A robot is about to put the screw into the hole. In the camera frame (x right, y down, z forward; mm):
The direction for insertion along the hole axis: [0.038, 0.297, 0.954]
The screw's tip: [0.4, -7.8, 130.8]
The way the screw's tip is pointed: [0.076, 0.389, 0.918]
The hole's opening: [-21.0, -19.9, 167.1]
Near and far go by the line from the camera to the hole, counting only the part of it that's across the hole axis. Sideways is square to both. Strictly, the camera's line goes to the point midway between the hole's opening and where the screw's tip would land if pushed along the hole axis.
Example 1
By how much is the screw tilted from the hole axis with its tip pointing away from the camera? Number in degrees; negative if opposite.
-6
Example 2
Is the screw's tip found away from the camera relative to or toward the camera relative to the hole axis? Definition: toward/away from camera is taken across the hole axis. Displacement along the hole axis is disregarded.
toward
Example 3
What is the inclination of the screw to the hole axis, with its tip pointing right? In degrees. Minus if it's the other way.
1
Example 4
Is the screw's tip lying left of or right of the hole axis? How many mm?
right, 16 mm
